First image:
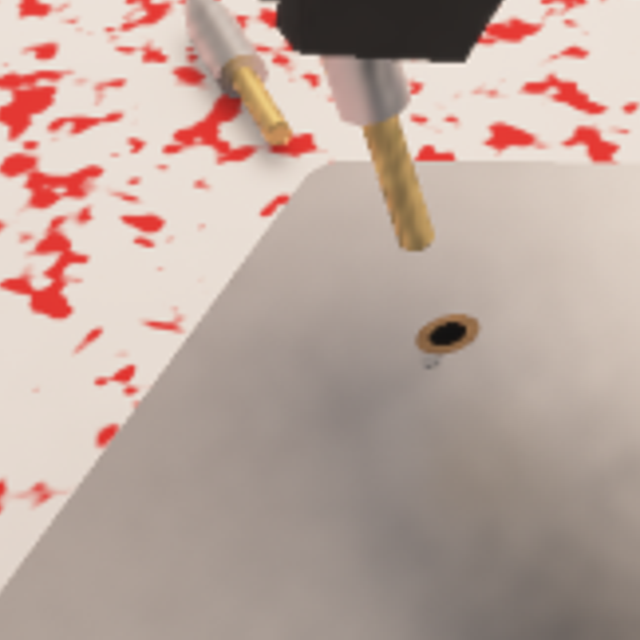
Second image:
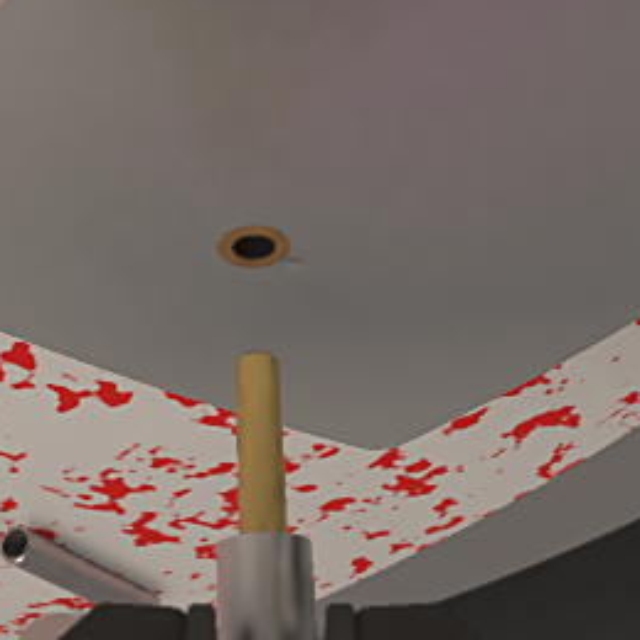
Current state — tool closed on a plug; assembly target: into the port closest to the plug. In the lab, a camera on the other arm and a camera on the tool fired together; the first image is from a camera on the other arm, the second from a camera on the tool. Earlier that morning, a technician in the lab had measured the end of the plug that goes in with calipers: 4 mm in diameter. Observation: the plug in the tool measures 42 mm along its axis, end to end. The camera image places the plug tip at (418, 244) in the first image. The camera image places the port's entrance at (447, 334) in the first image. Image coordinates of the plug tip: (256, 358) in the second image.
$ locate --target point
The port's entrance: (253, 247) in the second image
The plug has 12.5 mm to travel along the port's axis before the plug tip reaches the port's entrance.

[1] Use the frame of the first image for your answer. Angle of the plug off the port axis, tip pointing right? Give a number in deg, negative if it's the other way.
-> 0
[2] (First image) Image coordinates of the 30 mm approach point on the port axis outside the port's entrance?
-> (377, 109)
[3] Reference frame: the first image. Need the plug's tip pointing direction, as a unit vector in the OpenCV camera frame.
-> [0.16, 0.81, 0.57]
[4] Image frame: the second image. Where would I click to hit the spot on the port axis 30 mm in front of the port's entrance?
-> (265, 538)
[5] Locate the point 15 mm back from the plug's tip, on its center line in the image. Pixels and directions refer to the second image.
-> (262, 512)
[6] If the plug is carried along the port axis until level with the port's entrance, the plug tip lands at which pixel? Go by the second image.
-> (252, 248)
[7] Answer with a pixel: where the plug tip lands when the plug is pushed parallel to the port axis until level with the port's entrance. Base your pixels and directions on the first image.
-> (446, 334)
